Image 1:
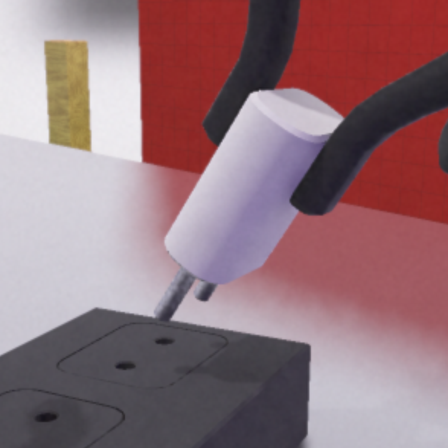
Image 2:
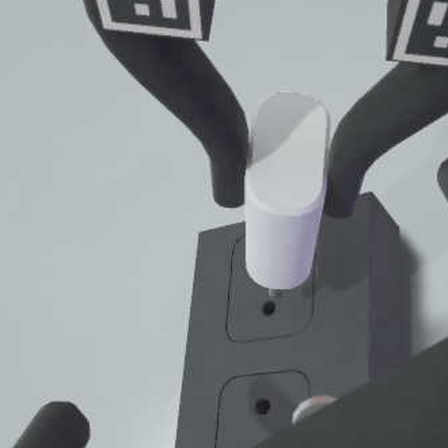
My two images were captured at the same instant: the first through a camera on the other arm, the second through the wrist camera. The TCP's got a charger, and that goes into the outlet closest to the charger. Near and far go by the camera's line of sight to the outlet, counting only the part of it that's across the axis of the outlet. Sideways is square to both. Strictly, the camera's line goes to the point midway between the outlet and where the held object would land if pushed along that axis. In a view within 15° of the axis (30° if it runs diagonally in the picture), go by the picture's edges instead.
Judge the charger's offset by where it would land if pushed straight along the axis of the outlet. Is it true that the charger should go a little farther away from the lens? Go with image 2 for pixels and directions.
Yes

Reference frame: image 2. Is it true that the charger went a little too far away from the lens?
No

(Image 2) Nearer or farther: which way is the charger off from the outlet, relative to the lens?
Nearer

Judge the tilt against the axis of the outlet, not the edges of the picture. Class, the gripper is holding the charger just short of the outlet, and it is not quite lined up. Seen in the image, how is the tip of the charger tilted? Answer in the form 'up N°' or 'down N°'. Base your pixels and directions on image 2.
down 21°

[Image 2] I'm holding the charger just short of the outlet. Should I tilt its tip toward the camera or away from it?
Toward the camera.
